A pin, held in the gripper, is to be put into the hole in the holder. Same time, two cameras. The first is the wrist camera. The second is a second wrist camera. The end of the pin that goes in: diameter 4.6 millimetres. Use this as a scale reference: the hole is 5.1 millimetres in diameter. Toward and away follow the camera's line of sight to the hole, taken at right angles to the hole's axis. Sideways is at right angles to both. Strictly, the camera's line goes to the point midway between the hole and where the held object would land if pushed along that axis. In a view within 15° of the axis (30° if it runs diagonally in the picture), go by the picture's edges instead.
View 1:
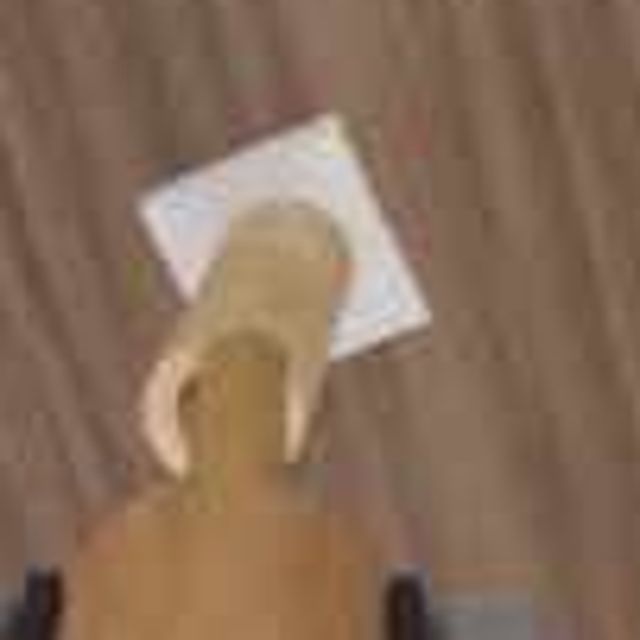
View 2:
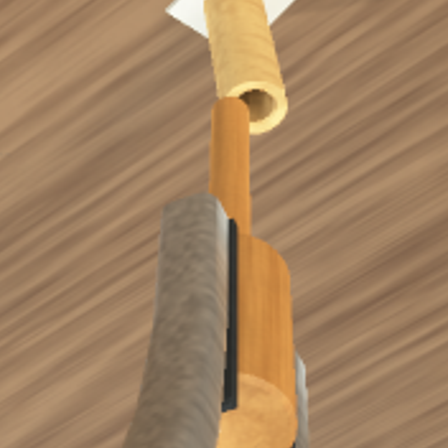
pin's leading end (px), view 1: x=243, y=371
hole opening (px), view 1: x=223, y=417
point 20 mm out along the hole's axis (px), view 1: x=147, y=597
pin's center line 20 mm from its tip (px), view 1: x=232, y=518
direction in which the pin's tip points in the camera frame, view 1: [-0.01, -0.39, 0.92]
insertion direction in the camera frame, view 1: [0.13, -0.45, 0.88]
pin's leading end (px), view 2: x=230, y=112
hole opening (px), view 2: x=254, y=107
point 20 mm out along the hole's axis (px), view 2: x=277, y=221
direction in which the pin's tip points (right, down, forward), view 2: [0.00, -0.40, 0.92]
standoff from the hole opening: 1 mm
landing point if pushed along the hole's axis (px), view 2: x=229, y=109
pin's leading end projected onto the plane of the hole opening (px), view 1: x=245, y=367

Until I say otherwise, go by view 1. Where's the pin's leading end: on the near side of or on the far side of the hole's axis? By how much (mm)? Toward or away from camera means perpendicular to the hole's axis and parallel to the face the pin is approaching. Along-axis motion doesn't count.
near side, 3 mm

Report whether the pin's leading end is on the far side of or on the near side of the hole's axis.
near side

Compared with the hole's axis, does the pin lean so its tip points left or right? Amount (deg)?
left, 6°

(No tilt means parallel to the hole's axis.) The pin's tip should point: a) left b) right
b

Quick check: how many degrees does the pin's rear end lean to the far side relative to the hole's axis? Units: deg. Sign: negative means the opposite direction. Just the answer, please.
-7

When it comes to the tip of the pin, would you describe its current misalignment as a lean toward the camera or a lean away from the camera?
Away

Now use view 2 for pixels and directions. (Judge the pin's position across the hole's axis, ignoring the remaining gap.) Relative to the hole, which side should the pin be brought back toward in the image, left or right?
Right

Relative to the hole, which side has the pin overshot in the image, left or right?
Left
